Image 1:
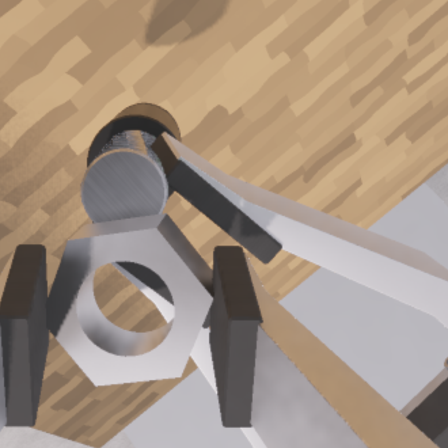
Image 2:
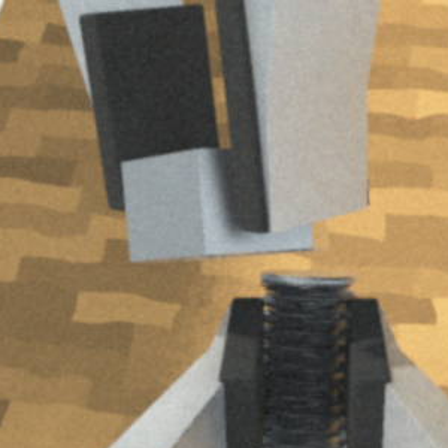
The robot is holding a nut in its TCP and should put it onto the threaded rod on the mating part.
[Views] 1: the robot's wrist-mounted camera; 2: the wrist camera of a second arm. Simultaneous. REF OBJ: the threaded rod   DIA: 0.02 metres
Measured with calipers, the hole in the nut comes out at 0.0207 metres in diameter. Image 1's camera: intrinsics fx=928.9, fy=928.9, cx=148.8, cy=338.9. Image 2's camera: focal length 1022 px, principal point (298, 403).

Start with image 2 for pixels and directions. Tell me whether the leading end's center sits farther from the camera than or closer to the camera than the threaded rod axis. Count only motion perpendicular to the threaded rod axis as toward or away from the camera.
closer

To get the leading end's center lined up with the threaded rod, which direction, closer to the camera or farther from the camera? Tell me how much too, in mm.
farther, 16 mm

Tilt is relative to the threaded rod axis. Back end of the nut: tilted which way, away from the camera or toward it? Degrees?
Away from the camera, 4°

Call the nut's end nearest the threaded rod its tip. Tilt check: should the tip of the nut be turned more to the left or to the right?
left

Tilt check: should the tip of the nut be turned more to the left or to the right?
left

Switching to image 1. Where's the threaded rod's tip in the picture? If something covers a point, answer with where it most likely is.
(123, 192)

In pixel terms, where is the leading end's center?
(137, 288)

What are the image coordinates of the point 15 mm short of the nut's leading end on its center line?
(126, 307)

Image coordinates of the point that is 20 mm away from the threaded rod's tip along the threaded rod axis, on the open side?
(118, 205)

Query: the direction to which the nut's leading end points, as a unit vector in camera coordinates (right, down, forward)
[0.14, -0.31, 0.94]

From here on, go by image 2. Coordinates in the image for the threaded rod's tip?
(308, 273)

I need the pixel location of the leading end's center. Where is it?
(233, 256)

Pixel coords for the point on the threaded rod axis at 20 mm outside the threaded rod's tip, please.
(312, 167)

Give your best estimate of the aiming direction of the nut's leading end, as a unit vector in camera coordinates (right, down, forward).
[0.07, 0.99, 0.14]

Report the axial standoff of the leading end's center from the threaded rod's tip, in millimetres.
4 mm

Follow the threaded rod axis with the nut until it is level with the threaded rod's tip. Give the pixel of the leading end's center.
(232, 277)

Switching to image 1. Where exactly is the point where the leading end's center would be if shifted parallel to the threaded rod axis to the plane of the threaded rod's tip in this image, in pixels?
(138, 284)

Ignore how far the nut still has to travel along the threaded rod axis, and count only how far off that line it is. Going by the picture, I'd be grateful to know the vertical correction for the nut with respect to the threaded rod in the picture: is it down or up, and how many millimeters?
Up, 21 mm

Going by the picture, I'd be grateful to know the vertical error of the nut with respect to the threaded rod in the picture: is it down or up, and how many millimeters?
Down, 21 mm
